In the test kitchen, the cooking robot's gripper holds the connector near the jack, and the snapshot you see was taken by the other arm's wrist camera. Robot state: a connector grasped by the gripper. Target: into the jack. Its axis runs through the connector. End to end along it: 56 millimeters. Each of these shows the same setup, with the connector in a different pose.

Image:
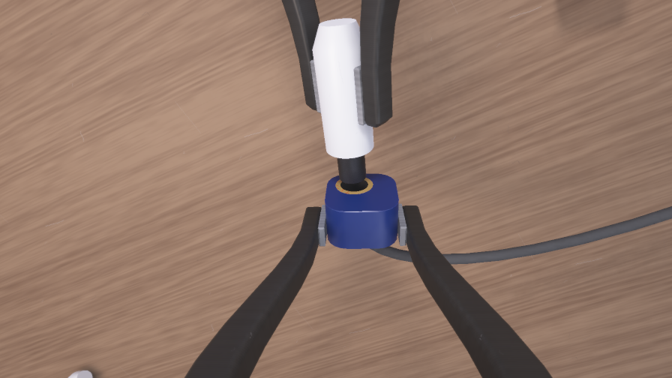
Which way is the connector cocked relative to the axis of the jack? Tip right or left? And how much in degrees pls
Right, 3°
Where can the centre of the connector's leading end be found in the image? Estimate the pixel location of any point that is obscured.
x=353, y=179
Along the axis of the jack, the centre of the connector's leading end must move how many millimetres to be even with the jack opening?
2.9 mm

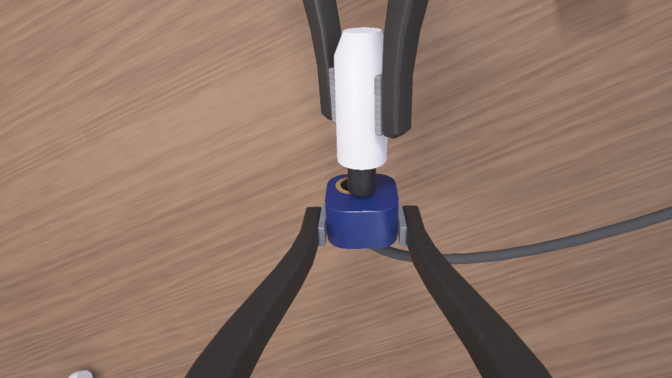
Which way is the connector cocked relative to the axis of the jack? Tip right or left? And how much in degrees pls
Left, 1°
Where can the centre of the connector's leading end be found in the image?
x=361, y=192
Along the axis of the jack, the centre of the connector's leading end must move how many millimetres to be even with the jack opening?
0.6 mm

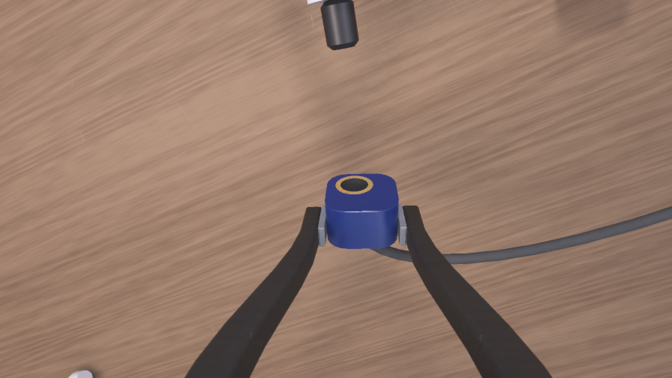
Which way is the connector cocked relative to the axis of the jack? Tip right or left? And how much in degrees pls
Right, 7°
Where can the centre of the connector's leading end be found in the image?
x=343, y=48
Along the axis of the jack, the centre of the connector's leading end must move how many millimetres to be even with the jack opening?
50.4 mm
